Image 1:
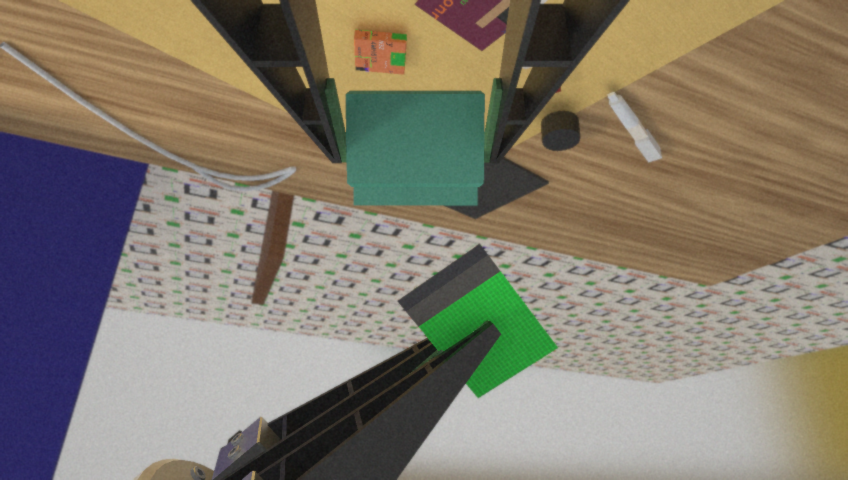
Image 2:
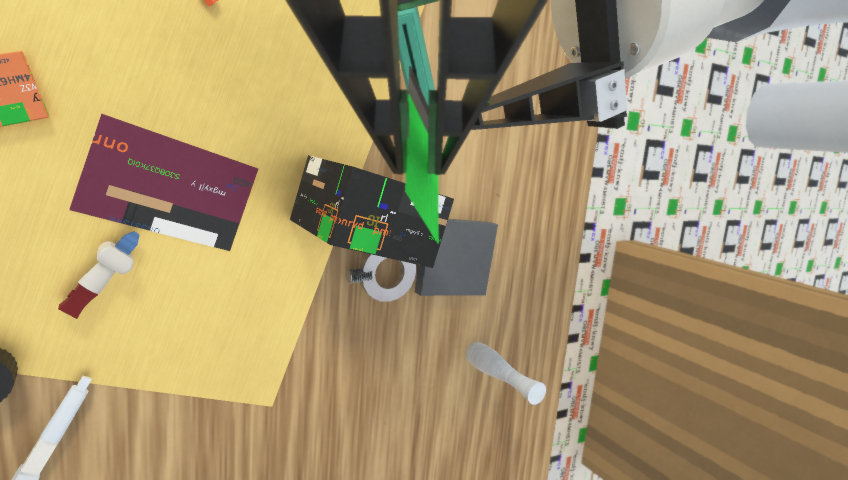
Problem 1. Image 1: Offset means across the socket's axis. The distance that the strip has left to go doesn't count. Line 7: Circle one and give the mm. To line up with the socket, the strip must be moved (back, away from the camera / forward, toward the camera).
Back, away from the camera, 2.4 mm
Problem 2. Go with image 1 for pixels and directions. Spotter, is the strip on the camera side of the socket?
Yes
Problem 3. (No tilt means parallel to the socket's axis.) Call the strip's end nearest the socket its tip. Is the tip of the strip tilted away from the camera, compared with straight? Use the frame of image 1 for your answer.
No
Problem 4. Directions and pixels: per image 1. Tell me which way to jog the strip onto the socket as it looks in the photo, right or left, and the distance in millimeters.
Left, 6.2 millimeters
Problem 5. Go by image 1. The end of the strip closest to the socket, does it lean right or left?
It leans left.
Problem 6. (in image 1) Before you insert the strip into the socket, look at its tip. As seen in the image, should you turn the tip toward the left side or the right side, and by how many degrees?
The right side, 36.8 degrees
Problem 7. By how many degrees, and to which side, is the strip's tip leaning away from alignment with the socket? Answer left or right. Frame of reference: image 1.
36.8 degrees, left
